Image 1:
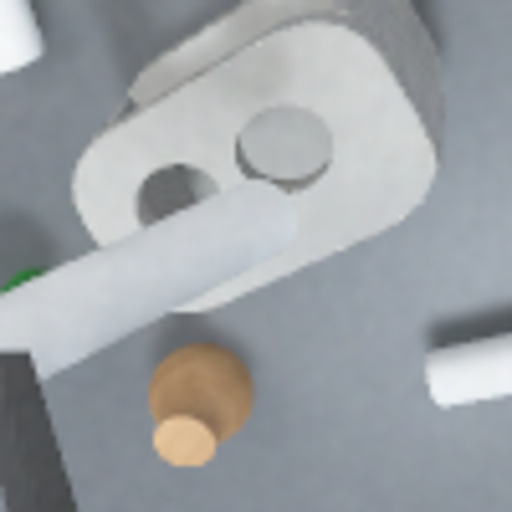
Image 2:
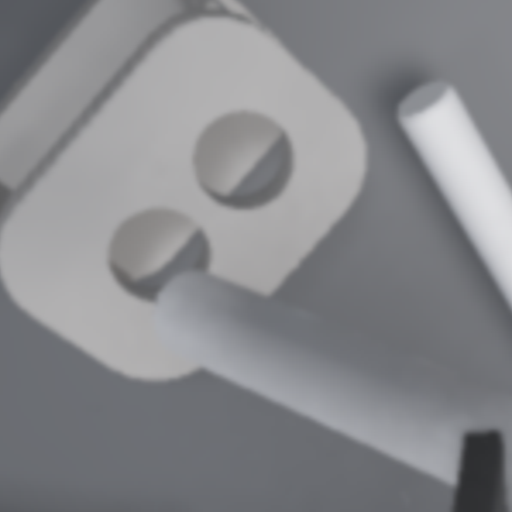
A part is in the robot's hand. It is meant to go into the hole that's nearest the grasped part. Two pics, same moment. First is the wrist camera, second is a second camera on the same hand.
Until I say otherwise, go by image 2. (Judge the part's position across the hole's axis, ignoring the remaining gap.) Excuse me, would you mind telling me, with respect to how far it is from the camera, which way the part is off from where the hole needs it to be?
Too near the camera
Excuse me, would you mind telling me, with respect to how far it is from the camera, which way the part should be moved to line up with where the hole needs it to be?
Farther from the camera
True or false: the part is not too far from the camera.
True
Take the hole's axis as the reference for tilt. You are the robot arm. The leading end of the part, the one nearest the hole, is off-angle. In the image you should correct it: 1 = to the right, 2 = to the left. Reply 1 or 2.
1
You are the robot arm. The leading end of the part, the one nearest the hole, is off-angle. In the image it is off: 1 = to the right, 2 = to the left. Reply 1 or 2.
2
